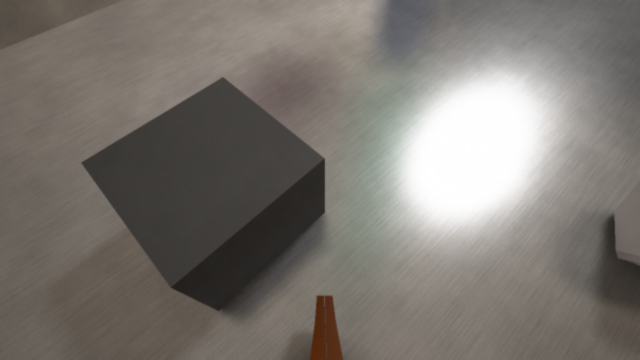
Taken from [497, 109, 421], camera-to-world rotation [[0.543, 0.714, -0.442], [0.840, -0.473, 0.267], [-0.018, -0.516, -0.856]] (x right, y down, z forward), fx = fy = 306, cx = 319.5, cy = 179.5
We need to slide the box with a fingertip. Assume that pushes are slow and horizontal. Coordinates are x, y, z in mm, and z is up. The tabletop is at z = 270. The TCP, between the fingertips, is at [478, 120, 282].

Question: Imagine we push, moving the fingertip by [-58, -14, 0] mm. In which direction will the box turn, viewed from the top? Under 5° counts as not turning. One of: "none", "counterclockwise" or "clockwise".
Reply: none

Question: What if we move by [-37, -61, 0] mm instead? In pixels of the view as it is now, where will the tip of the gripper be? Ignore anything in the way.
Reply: [156, 310]

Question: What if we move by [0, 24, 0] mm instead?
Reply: [369, 274]

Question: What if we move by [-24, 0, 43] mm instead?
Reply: [285, 220]
